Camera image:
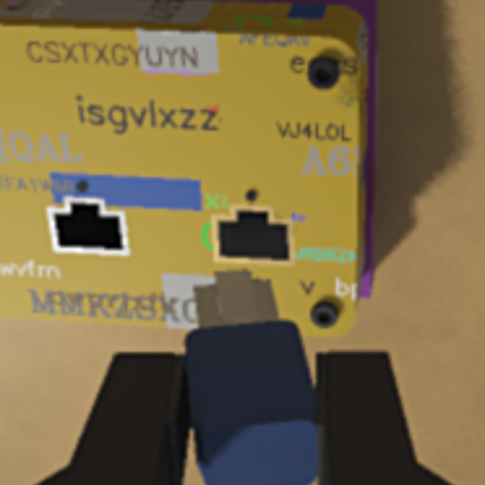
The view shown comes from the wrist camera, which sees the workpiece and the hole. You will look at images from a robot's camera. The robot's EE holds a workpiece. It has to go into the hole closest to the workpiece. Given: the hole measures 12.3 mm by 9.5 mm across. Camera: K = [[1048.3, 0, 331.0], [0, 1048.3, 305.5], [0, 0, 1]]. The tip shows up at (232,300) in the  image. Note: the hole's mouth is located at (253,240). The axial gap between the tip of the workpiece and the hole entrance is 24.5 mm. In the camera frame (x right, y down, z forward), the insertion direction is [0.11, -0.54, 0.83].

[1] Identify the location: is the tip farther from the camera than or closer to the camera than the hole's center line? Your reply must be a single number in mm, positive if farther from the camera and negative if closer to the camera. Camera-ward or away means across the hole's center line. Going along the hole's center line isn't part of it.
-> -3.7
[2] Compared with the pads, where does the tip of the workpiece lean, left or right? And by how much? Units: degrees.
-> left, 8.9°
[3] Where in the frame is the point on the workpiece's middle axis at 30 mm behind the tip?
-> (255,428)
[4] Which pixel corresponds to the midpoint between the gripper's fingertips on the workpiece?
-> (252,386)
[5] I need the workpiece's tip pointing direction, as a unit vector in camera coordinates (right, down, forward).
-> [-0.17, -0.55, 0.82]
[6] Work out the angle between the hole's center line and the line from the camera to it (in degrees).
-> 31.1°
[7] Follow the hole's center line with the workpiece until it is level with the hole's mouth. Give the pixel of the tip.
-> (259,223)
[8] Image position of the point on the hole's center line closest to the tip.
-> (225,318)
